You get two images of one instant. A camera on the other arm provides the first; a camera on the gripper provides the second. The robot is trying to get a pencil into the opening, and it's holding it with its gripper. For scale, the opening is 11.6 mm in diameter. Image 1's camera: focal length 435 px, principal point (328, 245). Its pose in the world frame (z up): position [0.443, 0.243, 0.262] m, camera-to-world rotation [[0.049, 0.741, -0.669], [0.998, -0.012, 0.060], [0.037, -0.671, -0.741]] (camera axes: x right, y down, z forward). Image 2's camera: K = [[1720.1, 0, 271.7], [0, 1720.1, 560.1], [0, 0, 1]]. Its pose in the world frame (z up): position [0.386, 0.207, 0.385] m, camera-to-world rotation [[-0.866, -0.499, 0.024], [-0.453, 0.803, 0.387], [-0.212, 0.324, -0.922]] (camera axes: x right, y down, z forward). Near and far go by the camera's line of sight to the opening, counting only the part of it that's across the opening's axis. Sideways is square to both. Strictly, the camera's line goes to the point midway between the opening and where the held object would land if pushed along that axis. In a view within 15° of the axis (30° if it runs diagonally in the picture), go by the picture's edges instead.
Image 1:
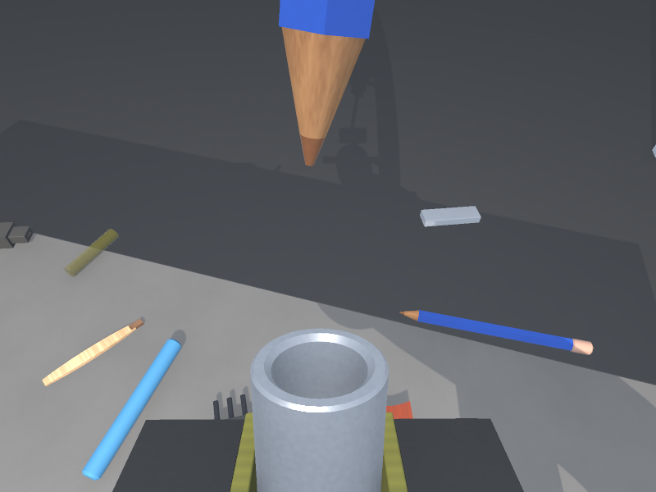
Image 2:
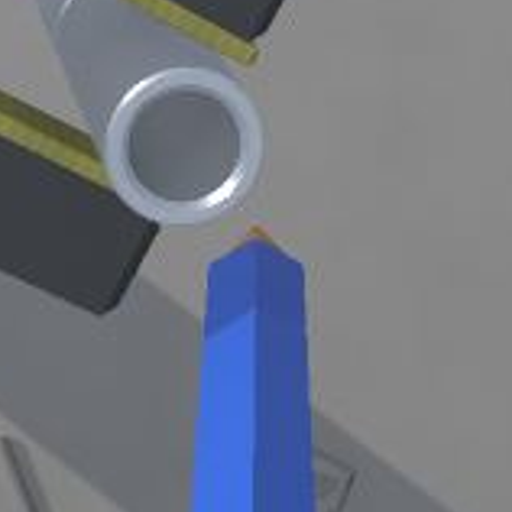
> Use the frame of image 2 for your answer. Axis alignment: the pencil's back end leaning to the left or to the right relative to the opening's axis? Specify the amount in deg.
11 deg left
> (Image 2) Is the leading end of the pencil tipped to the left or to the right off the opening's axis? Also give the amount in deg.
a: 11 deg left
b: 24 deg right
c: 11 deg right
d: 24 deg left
c
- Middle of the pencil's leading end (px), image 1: (309, 164)
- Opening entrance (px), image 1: (319, 362)
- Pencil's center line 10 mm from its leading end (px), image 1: (320, 63)
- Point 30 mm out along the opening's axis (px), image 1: (320, 96)
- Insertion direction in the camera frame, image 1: [-0.01, 0.94, 0.34]
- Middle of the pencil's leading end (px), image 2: (256, 231)
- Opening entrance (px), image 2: (186, 149)
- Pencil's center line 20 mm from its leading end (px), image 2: (255, 326)
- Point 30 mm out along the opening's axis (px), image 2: (249, 263)
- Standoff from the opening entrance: 23 mm
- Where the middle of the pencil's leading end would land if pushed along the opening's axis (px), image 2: (207, 147)
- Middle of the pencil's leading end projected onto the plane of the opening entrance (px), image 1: (310, 353)
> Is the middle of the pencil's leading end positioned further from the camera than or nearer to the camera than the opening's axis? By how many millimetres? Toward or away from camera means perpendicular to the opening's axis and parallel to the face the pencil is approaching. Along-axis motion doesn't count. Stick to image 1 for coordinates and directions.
2 mm further
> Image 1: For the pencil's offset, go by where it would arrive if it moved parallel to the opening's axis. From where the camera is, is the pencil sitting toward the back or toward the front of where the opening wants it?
back
